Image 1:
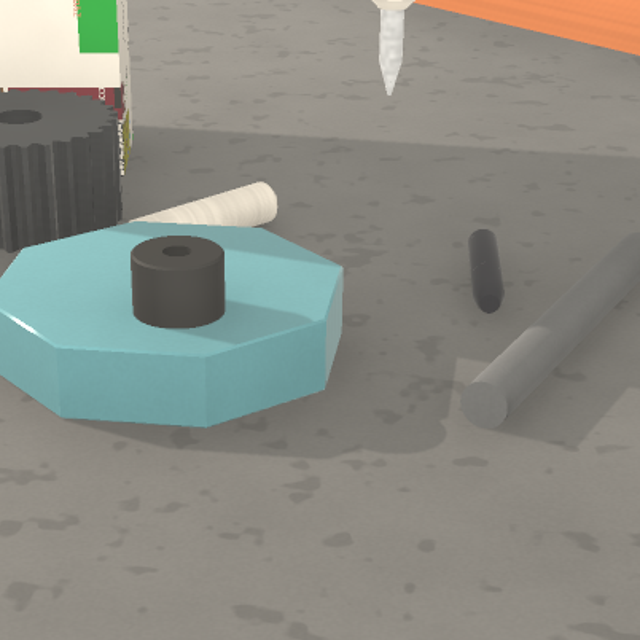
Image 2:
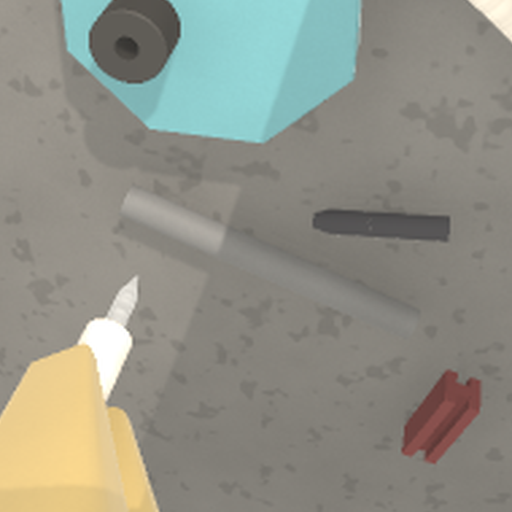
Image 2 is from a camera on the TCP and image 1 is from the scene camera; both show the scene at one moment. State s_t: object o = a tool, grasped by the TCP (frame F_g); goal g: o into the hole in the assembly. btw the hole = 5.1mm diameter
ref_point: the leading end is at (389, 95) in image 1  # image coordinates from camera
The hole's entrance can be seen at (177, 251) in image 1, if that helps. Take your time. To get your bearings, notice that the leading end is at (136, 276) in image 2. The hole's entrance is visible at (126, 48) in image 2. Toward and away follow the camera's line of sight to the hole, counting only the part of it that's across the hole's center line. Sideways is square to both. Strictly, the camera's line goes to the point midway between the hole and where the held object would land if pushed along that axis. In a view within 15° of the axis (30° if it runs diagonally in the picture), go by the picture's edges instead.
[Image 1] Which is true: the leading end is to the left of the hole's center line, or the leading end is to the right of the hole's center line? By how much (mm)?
Right, 35 mm
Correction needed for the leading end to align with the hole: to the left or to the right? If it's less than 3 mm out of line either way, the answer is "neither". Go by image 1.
Left
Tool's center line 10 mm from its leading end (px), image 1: (391, 32)
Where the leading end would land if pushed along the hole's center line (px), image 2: (173, 196)
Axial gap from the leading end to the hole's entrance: 26 mm
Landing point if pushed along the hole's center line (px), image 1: (383, 245)
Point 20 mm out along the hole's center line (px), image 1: (173, 134)
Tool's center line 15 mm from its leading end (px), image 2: (110, 332)
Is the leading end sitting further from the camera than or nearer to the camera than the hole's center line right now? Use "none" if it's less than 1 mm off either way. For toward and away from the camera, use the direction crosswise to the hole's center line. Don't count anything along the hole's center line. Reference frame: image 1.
Further
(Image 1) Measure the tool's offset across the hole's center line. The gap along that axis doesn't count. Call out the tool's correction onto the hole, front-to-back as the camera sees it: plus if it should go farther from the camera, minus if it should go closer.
-3 mm
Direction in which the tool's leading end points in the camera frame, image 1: [0.00, 0.84, 0.54]
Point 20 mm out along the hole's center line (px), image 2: (90, 101)
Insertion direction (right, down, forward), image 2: [0.35, -0.54, 0.77]
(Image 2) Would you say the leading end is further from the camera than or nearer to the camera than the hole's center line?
Further
